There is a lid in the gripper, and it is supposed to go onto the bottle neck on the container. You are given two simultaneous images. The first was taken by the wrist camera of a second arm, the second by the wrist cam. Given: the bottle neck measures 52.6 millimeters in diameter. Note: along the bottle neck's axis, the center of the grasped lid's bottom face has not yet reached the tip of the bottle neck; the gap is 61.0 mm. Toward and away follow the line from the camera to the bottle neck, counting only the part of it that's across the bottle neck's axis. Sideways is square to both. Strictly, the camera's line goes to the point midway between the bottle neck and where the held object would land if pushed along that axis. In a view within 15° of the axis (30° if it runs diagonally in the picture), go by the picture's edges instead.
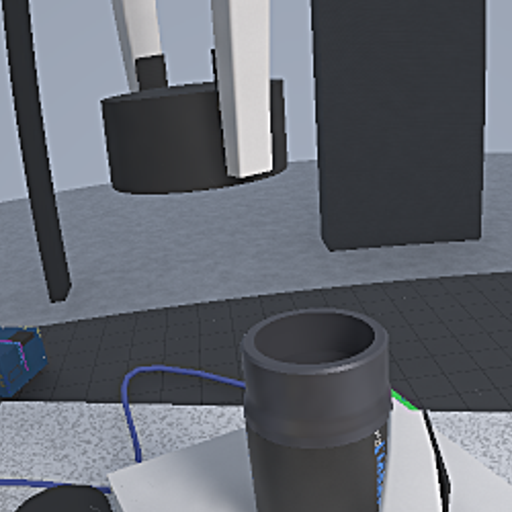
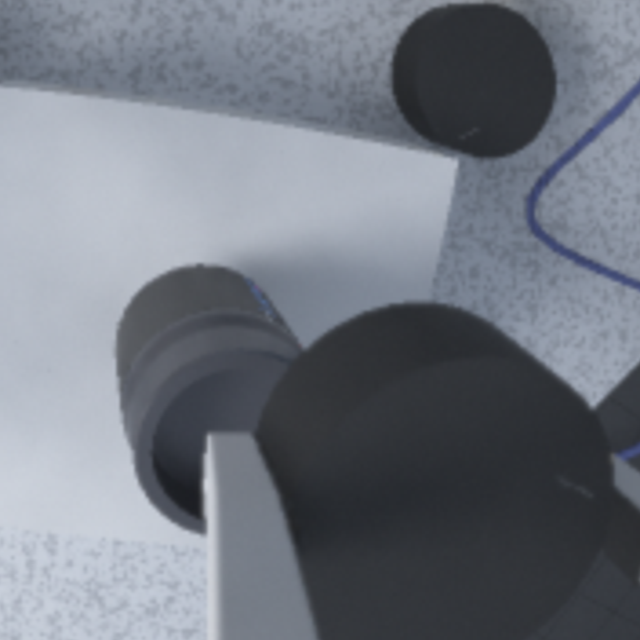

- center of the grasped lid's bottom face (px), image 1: [199, 173]
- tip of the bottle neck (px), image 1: [314, 336]
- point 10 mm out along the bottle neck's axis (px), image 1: [312, 310]
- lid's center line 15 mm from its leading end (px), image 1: [195, 128]
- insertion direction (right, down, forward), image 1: [0.04, 0.85, 0.53]
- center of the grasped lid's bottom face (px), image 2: [403, 453]
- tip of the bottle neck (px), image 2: [237, 449]
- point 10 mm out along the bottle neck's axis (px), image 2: [243, 467]
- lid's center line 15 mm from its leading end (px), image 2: [430, 492]
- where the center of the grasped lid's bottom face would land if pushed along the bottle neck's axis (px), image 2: [323, 344]
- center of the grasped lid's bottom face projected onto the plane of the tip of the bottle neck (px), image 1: [219, 341]
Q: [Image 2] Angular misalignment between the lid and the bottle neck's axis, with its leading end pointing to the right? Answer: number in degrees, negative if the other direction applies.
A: 0
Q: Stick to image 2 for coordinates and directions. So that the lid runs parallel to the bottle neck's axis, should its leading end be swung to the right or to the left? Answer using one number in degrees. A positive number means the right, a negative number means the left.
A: 0
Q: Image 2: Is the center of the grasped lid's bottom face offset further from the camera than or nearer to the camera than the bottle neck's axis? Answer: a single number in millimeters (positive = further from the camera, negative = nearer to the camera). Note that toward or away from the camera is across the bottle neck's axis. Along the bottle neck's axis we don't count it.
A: -14.0
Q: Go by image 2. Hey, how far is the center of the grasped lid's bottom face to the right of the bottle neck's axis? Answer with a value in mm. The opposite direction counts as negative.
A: 31.0
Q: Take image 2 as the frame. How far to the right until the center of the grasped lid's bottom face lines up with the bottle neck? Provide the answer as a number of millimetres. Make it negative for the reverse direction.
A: -31.0
